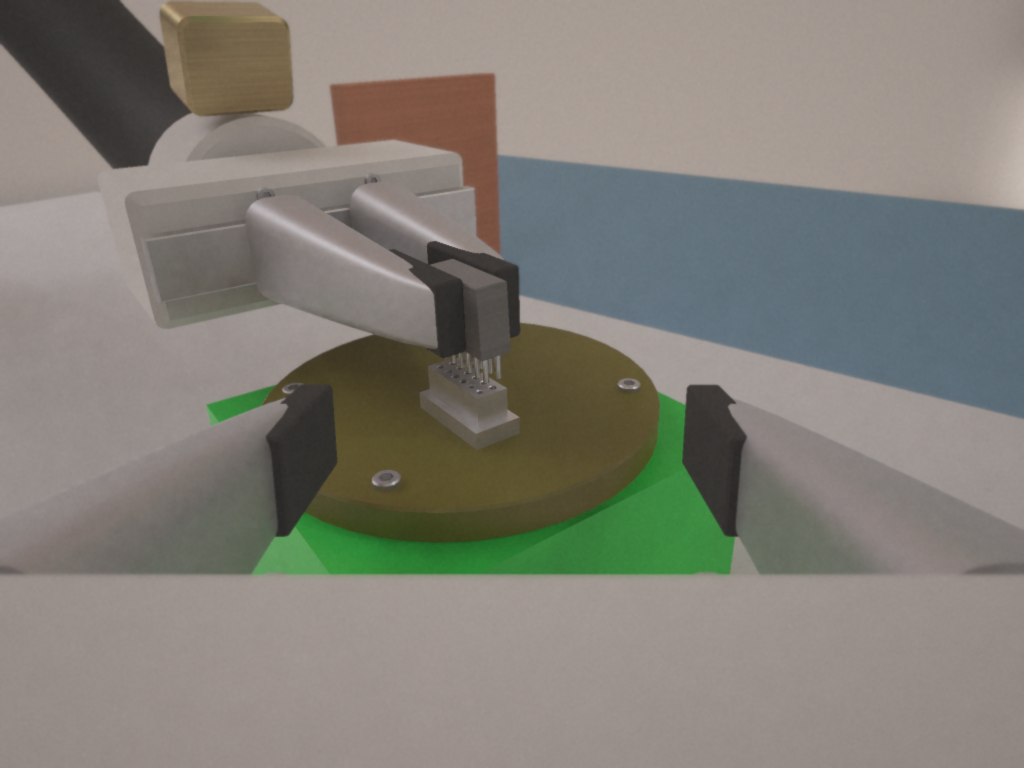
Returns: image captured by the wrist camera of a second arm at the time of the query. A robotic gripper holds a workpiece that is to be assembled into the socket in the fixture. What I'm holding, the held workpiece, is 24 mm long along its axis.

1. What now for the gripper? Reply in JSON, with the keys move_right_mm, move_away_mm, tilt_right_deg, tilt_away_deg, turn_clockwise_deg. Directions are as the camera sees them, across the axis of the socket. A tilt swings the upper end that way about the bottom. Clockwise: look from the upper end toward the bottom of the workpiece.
{"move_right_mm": -1.5, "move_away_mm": 0.6, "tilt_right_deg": 2, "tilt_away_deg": 1, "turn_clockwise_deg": 0}
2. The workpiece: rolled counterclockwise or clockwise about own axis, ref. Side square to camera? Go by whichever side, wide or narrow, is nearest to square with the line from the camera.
Counterclockwise
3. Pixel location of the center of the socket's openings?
[466, 376]
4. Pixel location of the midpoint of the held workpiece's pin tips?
[471, 367]
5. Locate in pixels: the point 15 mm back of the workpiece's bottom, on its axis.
[466, 309]
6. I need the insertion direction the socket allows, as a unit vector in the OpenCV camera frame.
[0.02, 0.90, 0.43]
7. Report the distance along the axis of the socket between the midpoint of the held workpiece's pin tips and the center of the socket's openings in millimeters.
2.8 mm
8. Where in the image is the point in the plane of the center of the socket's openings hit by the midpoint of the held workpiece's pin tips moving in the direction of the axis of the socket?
[472, 377]
